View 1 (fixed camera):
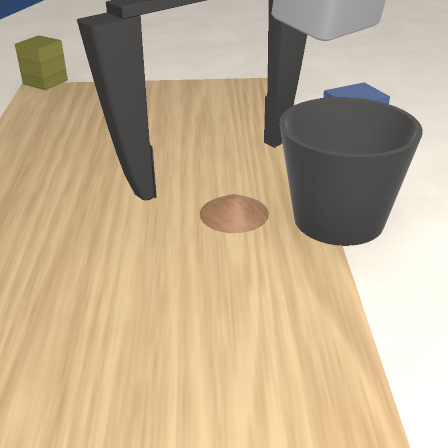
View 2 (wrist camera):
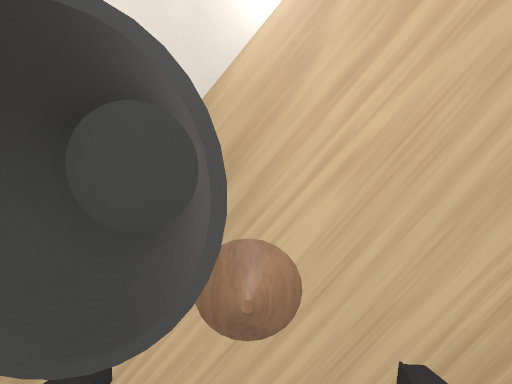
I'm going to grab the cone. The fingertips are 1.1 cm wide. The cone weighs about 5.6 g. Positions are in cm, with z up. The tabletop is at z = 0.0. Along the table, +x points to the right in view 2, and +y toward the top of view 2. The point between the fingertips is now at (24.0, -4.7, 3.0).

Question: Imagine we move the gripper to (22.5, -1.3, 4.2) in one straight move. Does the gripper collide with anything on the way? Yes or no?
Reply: Yes
